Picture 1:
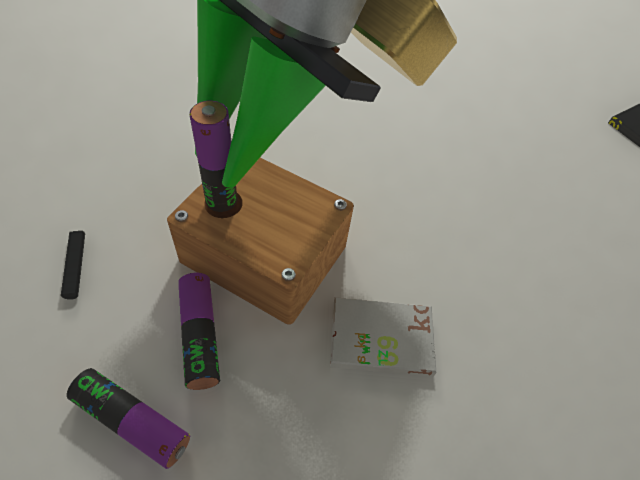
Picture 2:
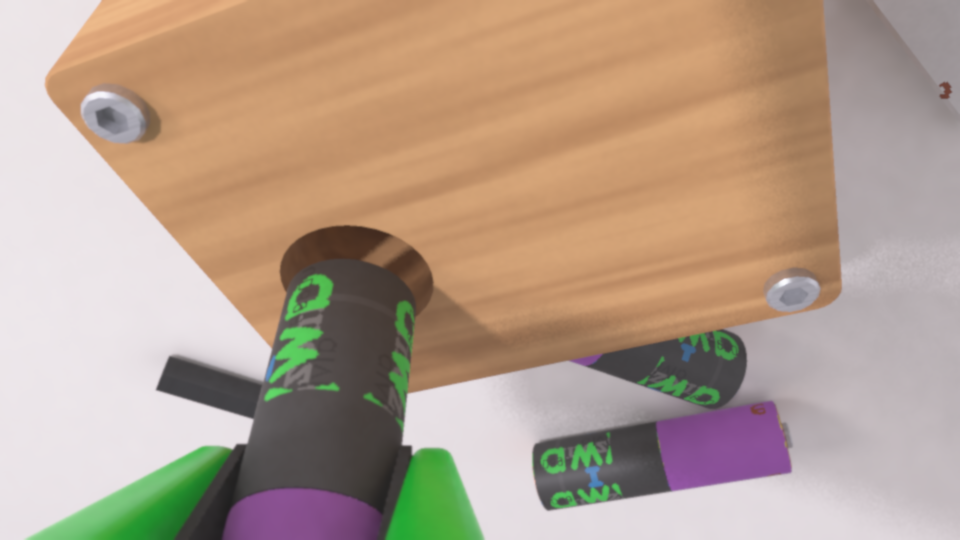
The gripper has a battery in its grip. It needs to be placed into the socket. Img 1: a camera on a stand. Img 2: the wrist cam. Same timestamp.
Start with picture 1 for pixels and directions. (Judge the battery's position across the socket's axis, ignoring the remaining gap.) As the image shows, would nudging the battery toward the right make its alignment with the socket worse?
No
